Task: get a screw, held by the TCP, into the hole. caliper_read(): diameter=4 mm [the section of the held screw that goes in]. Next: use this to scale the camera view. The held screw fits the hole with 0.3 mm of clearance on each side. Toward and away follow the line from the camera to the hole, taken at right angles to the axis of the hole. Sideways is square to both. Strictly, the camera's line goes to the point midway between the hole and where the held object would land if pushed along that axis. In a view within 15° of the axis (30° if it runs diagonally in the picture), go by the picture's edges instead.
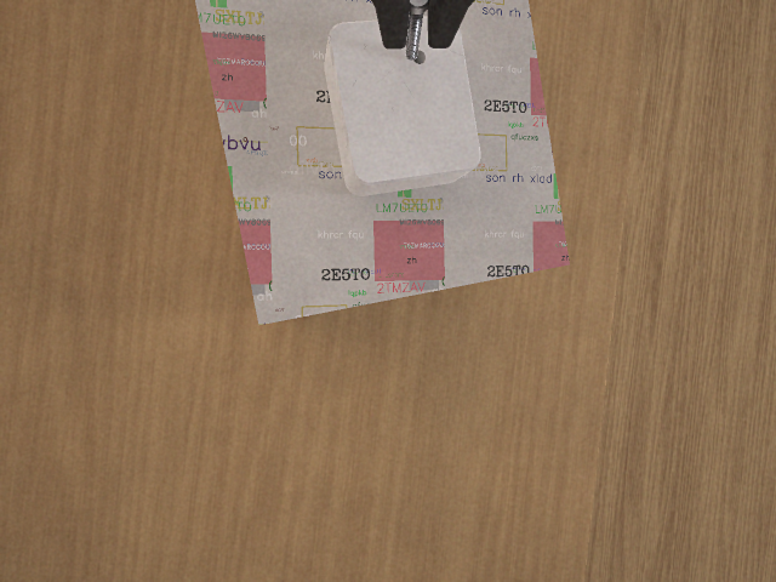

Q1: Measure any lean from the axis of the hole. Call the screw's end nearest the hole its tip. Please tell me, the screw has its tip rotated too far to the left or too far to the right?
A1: Too far to the right.
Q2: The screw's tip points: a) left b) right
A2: b
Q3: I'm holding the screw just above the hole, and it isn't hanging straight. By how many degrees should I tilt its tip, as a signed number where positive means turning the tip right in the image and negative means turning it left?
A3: -11°
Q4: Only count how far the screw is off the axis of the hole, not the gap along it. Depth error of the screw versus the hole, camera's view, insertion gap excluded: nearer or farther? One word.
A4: nearer
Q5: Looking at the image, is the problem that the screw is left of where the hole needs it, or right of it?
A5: It's left of it.
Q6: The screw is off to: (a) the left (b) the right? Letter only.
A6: a
